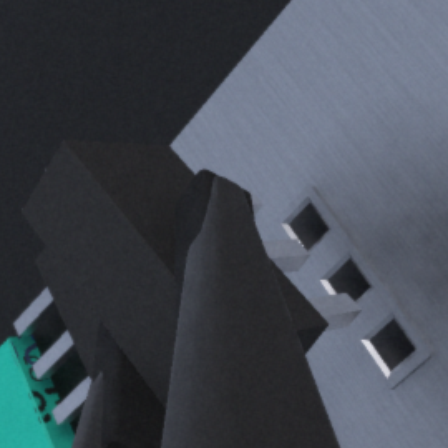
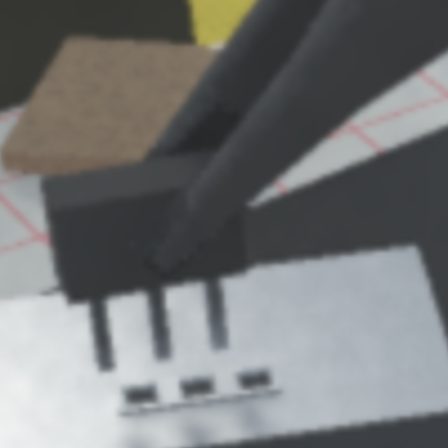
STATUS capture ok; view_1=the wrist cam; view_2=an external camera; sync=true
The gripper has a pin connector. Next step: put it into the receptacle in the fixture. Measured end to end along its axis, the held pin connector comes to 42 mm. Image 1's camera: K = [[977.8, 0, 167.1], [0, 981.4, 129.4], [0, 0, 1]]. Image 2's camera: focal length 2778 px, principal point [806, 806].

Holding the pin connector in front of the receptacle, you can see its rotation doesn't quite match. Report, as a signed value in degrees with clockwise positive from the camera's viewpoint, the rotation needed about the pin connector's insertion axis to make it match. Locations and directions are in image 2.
+8 degrees
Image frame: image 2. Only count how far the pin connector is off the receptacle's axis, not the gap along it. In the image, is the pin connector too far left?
Yes
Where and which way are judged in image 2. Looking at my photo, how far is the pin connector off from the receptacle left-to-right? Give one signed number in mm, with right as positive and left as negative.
-6.0 mm
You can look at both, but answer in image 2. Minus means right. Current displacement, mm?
6.0 mm
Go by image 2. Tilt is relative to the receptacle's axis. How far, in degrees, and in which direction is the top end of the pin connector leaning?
2° to the right
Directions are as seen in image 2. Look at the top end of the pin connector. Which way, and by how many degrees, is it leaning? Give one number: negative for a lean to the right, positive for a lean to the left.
-2°
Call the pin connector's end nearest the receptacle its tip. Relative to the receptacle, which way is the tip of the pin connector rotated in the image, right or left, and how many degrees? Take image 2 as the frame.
Left, 2 degrees
